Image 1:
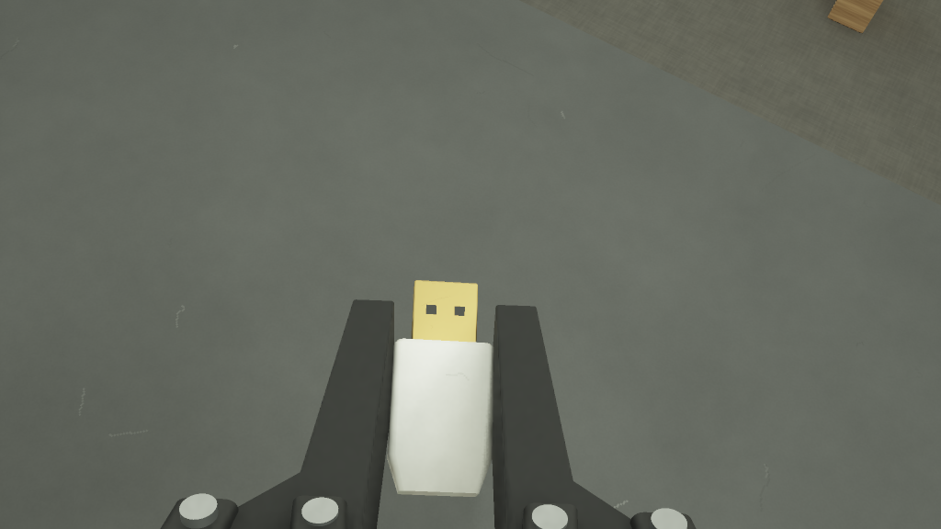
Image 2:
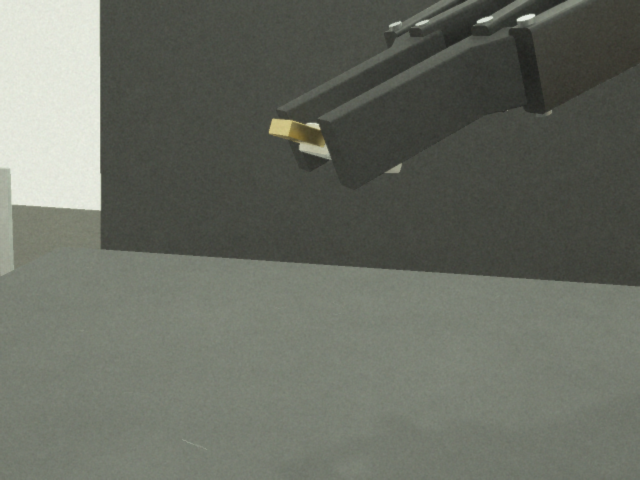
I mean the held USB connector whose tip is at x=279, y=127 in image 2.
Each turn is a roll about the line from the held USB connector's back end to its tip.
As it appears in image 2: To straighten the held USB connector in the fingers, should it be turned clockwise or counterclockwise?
Clockwise
